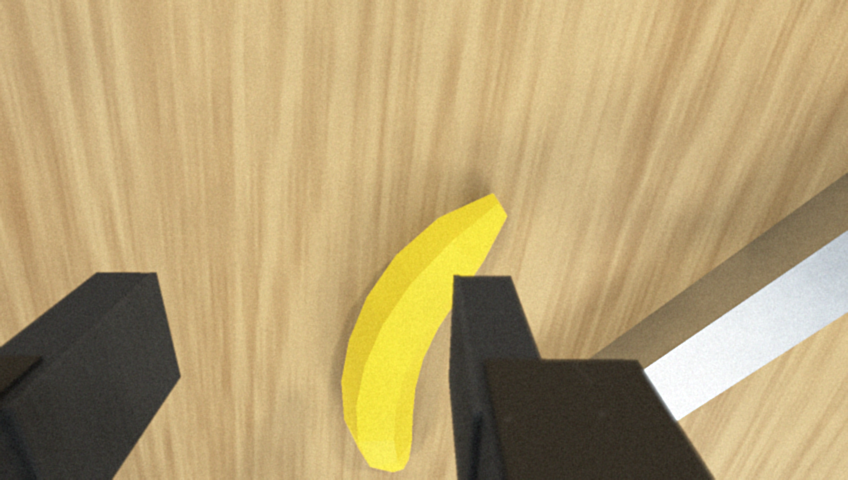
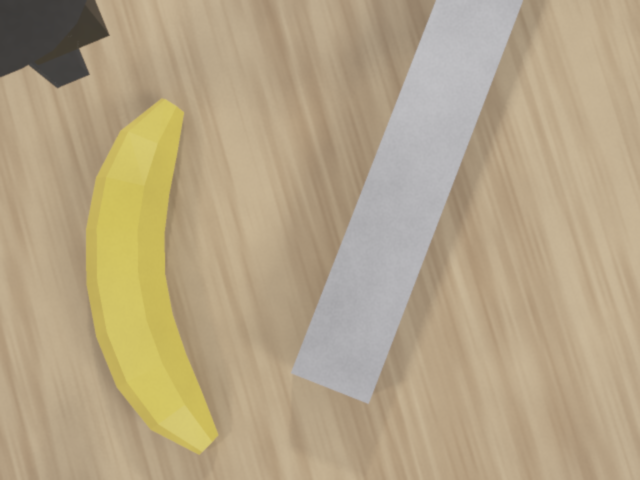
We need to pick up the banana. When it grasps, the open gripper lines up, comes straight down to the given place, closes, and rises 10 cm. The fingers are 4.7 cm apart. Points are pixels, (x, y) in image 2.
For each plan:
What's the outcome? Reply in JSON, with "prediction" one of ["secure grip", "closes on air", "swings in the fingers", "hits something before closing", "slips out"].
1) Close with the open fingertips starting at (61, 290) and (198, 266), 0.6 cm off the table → {"prediction": "secure grip"}
